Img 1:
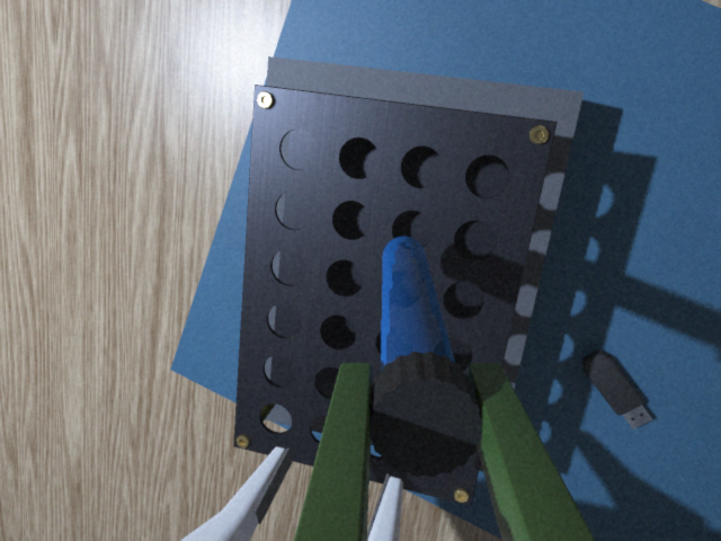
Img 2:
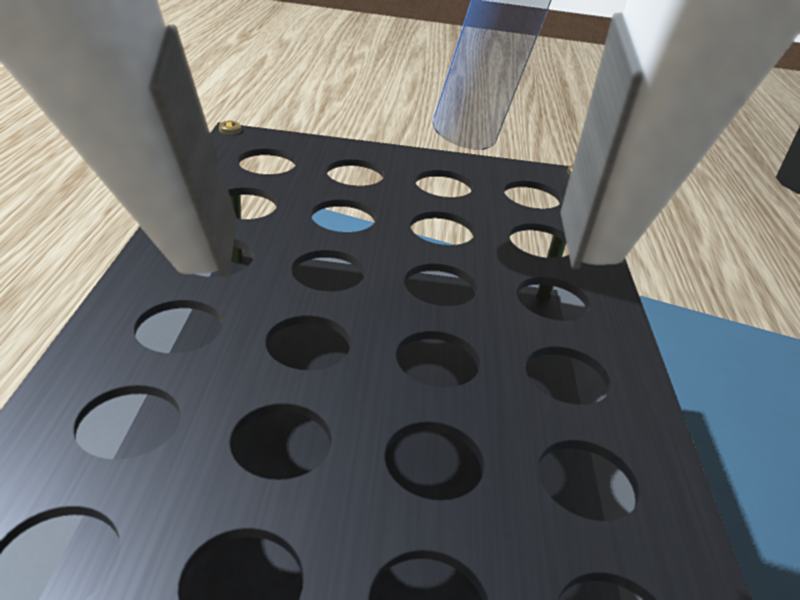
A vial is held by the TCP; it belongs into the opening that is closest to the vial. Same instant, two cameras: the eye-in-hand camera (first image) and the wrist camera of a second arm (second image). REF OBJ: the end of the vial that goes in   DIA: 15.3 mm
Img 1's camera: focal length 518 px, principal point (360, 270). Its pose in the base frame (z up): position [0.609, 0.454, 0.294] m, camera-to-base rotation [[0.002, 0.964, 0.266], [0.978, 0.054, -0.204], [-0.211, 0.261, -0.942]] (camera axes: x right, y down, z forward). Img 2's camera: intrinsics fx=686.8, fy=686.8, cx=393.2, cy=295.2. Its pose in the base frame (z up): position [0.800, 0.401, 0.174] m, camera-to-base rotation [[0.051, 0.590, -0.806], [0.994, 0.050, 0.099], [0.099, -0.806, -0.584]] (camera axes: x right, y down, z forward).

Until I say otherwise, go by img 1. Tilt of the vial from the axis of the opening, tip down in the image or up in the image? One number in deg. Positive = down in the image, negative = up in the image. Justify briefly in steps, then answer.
Tip at (403, 256)
50 mm back along its center line: (410, 307)
If it were straight, that would be at (379, 299)
The difference has a component of 6.4 px down in the image
At about 3.54 px/mm, that's 6.4 / 3.54 = 1.8 mm
Its tail end leans asin(1.8 / 50) = 2° that way, so its tip points up in the image
Answer: -2
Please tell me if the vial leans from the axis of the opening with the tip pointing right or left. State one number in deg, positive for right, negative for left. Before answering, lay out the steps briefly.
Tip at (403, 256)
50 mm back along its center line: (410, 307)
If it were straight, that would be at (379, 299)
The difference has a component of 30.8 px right
At about 3.71 px/mm, that's 30.8 / 3.71 = 8.3 mm
Its tail end leans asin(8.3 / 50) = 10° that way, so its tip points left
Answer: -10
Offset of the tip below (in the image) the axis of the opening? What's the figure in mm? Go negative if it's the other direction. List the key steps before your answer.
Tip at (403, 256), opening at (411, 230)
Gap along the axis ≈ 26.9 mm
Pushed straight in, it lands at (412, 240)
Its miss has a component of 10.3 px down in the image
Scale that way ≈ 2.41 px/mm
Offset = 10.3 / 2.41 = 4.3 mm
Answer: 4.3
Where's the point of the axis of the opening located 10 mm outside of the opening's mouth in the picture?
(408, 235)
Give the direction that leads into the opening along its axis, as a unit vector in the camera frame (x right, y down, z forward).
[0.21, -0.26, 0.94]
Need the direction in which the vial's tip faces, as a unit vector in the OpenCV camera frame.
[0.05, -0.30, 0.95]
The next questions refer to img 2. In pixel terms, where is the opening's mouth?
(442, 227)
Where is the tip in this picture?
(462, 134)
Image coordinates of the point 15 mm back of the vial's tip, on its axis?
(485, 71)
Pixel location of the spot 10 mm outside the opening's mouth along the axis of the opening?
(448, 192)
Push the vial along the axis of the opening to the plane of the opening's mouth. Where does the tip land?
(445, 236)
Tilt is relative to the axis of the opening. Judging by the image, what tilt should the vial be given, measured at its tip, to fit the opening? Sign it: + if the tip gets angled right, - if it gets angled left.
10°
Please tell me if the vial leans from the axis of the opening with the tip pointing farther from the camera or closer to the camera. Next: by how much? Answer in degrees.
0 degrees
